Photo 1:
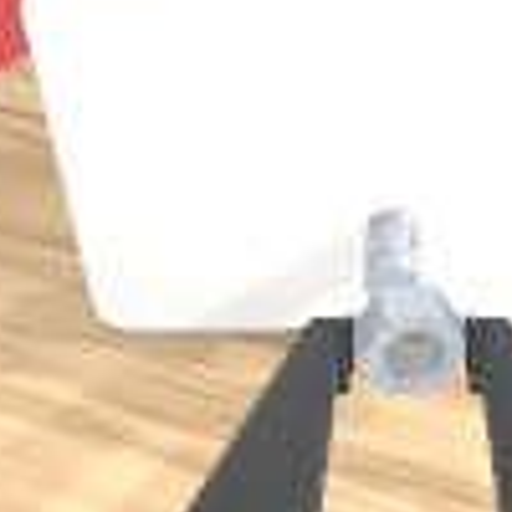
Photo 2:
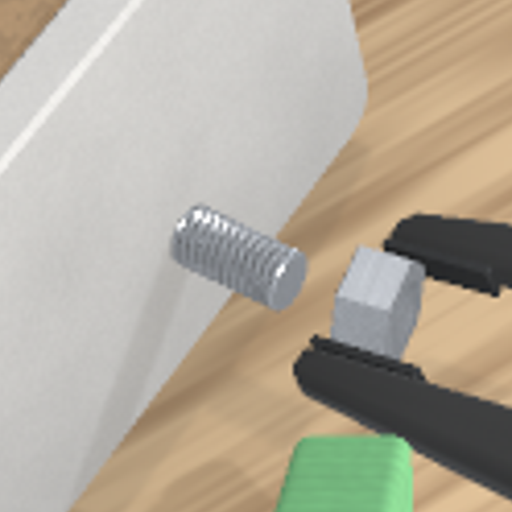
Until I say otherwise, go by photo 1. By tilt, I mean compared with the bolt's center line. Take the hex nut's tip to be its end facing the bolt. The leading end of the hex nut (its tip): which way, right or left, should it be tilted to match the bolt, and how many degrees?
Right, 12°
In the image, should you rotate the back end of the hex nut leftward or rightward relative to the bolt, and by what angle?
Leftward, 12°
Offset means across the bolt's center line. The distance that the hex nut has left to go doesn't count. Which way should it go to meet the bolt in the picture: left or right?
Left
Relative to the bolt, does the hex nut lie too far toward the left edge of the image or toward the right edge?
It lies too far toward the right edge.
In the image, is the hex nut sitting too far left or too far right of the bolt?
Right
